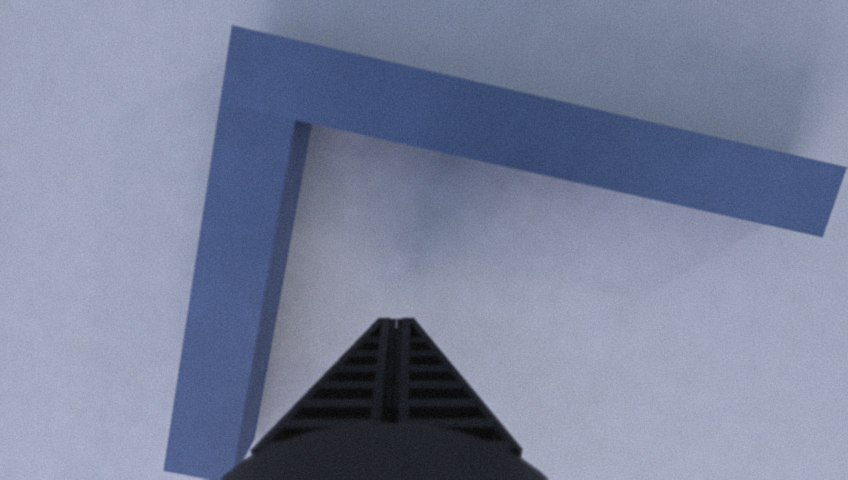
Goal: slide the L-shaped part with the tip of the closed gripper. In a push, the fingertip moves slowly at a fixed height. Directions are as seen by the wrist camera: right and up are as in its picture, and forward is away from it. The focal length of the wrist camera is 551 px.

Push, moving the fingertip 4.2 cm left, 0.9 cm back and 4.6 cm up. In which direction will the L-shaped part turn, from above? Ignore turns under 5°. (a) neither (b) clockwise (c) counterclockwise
b
